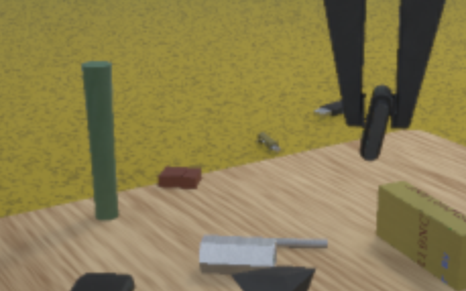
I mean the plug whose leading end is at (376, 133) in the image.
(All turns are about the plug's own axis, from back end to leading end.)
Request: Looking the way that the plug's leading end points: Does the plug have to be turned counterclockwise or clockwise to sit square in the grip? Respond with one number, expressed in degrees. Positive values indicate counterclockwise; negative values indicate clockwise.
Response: -11

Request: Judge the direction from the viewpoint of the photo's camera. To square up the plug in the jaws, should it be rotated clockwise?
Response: no

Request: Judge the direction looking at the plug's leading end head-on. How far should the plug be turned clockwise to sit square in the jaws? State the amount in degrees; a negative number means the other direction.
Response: -11

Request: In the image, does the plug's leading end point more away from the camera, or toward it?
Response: toward
